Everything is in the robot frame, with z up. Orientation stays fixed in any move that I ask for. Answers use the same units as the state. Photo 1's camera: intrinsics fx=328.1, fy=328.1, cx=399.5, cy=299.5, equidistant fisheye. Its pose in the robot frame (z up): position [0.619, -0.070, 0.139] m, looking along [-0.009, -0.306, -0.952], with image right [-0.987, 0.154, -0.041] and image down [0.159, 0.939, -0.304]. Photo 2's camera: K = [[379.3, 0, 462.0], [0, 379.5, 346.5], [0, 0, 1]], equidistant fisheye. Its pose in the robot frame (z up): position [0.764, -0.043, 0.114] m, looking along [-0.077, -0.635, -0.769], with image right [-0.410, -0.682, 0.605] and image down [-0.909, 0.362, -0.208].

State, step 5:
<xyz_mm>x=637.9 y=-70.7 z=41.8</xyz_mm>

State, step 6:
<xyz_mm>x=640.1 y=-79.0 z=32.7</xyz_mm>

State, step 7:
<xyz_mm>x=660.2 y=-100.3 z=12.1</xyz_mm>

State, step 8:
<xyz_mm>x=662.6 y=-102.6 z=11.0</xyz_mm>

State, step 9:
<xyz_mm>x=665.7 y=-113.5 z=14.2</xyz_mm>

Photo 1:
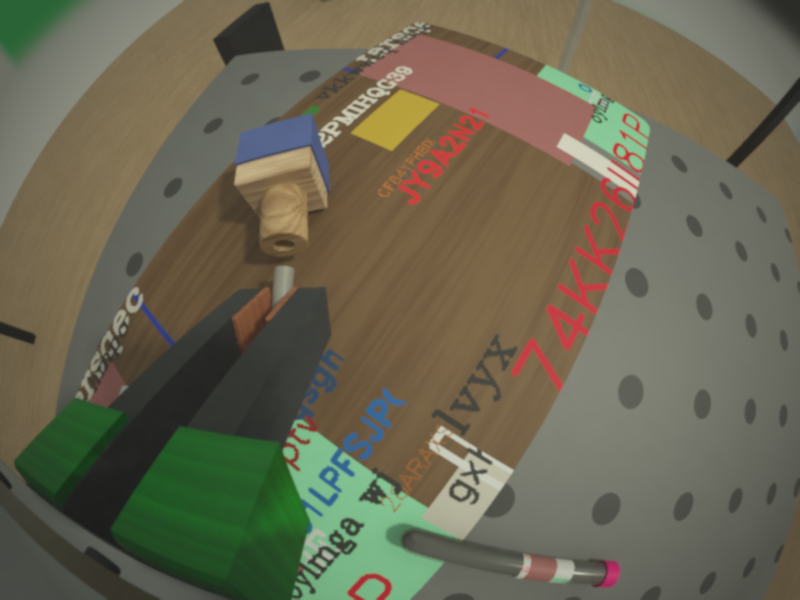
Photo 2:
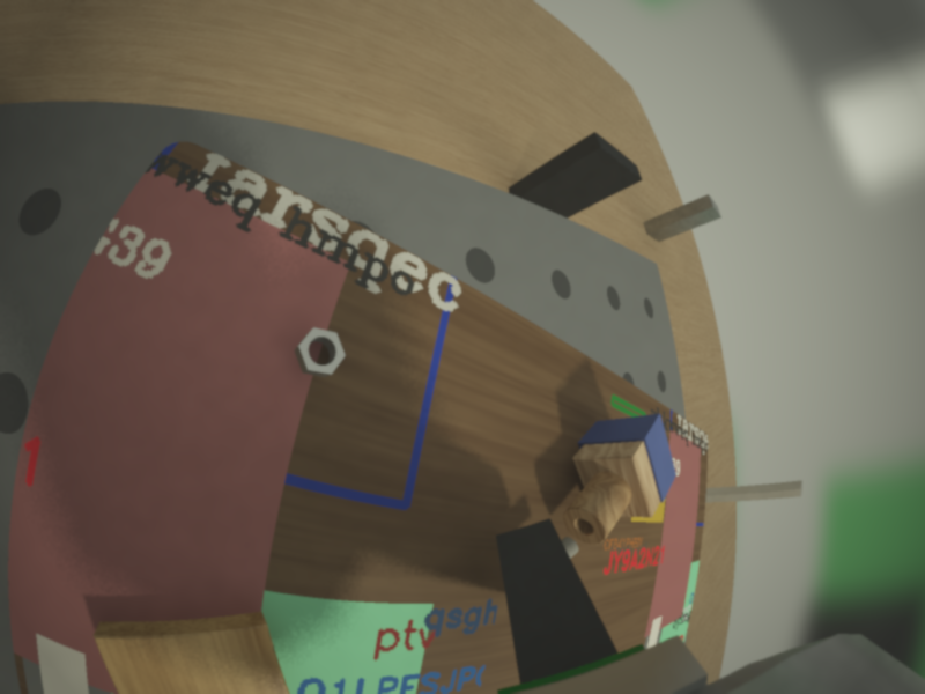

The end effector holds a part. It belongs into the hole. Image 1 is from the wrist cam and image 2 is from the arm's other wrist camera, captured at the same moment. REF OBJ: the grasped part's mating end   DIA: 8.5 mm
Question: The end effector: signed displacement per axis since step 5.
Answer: x=27.8 y=-42.8 z=-27.6
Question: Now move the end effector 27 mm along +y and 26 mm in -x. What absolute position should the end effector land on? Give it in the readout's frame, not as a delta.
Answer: x=639.7 y=-86.5 z=14.2
